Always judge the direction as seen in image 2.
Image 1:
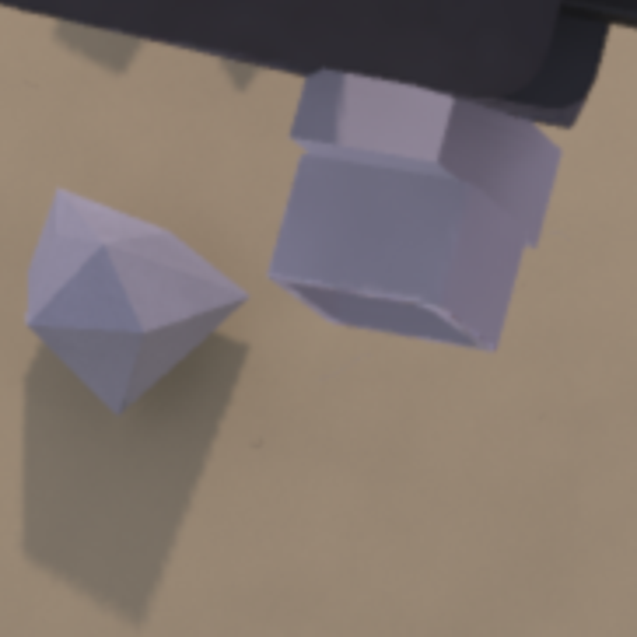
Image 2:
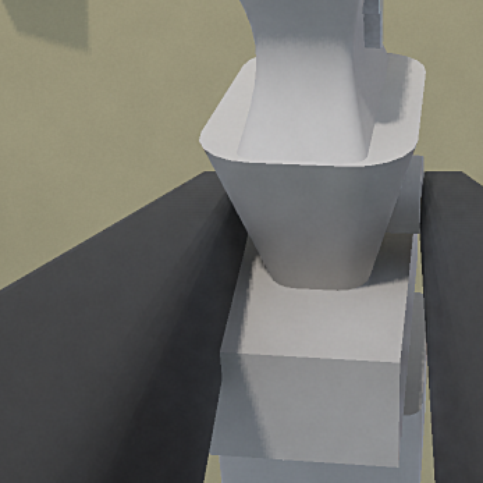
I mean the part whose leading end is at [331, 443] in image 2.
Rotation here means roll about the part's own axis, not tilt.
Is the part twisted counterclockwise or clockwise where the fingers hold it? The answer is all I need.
Clockwise
